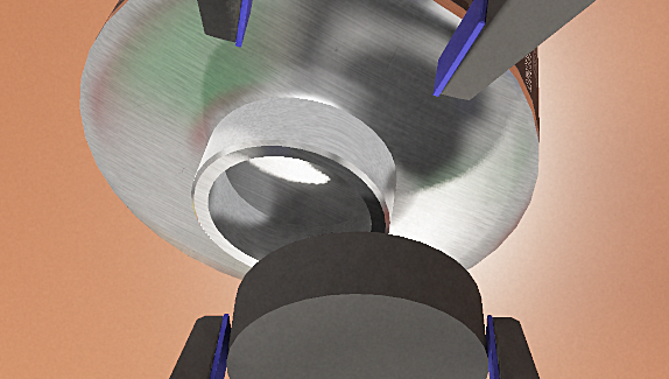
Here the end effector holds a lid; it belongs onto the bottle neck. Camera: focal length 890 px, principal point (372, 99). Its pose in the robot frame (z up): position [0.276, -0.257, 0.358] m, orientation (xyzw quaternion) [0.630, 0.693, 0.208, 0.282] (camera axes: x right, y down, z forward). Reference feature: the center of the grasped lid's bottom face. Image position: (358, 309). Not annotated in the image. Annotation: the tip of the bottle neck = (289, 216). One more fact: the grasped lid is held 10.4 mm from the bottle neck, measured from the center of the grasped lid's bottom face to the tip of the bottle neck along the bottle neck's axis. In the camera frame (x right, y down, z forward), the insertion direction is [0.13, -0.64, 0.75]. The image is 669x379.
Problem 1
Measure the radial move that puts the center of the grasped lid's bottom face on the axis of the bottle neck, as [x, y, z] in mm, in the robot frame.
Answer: [-8.5, -13.5, 0.0]

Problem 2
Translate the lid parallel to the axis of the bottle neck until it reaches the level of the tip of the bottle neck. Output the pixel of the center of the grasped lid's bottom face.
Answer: (367, 260)

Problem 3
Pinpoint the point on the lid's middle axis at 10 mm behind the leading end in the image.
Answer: (357, 364)

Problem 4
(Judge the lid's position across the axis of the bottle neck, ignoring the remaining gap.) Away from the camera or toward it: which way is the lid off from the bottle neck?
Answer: away

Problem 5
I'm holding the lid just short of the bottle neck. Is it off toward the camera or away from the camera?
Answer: It's off away from the camera.

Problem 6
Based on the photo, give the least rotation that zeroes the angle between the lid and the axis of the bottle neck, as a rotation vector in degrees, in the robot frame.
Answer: [7, -1, 0]

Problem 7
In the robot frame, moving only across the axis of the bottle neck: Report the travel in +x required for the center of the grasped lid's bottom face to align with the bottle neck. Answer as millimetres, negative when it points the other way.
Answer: -8.5

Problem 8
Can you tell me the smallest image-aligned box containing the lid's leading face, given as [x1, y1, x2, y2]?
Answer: [235, 230, 481, 375]

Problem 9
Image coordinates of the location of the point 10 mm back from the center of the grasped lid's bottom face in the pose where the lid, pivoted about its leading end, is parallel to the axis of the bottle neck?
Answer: (349, 362)

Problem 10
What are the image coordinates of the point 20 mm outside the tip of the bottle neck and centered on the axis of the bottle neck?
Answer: (262, 315)

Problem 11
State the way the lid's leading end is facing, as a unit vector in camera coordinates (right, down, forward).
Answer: [0.00, -0.66, 0.75]

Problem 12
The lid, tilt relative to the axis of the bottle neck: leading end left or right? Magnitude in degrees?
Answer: 7° left

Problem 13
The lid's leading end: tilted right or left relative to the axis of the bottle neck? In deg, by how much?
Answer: 7° left
